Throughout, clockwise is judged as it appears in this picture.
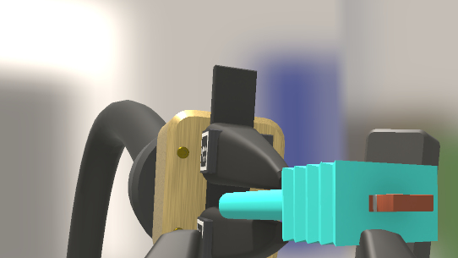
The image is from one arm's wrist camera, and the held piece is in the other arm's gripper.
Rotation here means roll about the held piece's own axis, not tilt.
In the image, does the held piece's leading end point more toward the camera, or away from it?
toward
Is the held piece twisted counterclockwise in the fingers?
yes
